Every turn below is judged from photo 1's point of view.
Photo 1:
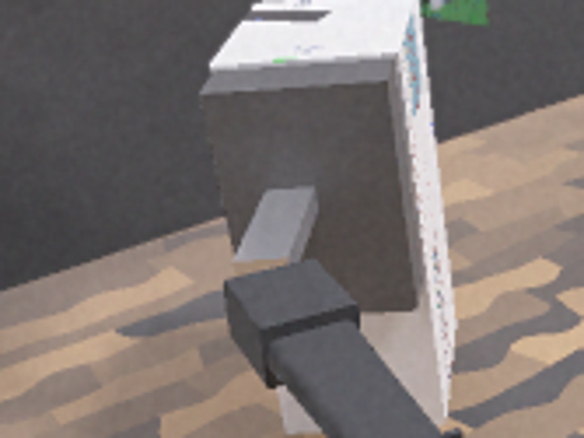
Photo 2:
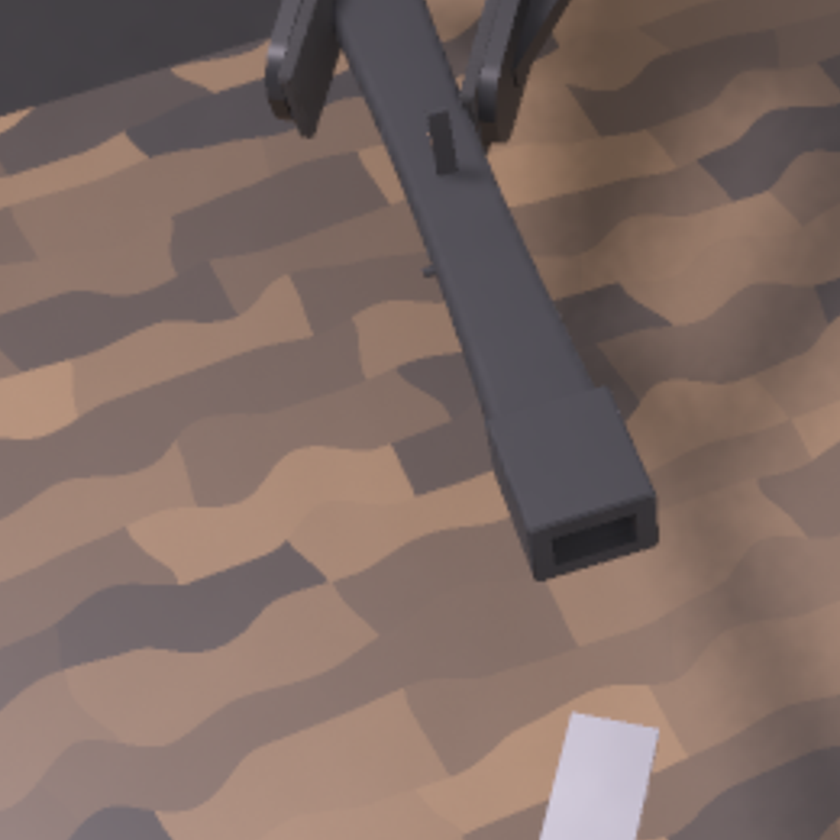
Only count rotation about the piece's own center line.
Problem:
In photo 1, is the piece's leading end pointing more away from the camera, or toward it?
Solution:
Away
